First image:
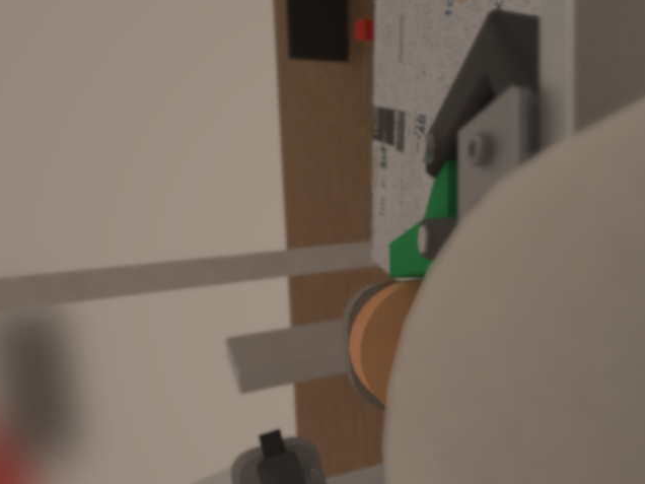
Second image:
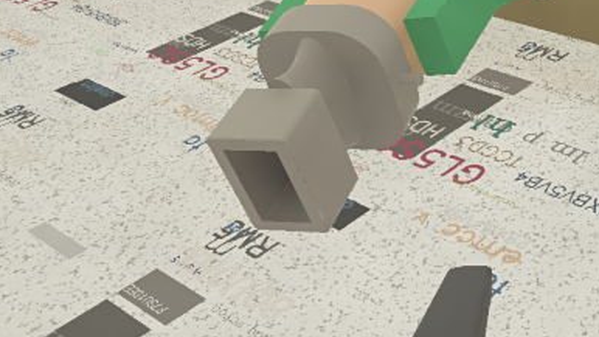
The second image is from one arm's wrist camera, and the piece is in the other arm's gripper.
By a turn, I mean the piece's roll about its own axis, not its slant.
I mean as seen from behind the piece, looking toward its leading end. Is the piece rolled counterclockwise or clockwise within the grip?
Counterclockwise
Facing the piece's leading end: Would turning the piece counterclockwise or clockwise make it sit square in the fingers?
Counterclockwise
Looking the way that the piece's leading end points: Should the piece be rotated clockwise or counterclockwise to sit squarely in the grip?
Clockwise
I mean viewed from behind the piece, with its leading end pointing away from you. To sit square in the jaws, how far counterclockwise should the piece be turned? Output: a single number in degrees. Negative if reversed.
-4
